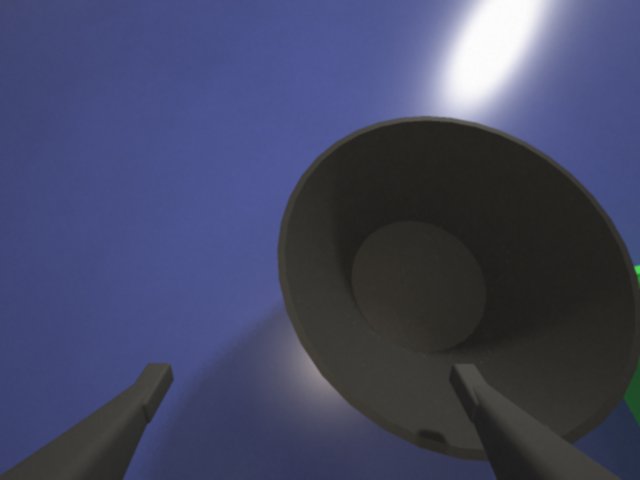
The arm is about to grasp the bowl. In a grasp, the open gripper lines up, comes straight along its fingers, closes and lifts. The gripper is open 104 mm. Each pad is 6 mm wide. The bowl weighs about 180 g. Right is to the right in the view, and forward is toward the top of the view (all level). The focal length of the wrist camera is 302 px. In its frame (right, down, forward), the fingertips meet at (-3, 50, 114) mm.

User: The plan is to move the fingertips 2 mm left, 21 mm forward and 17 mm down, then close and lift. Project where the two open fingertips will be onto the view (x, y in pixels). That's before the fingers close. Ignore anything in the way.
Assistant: (194, 322) and (423, 323)

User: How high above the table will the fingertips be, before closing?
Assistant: 49 mm

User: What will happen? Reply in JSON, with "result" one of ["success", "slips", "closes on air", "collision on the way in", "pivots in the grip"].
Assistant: {"result": "pivots in the grip"}
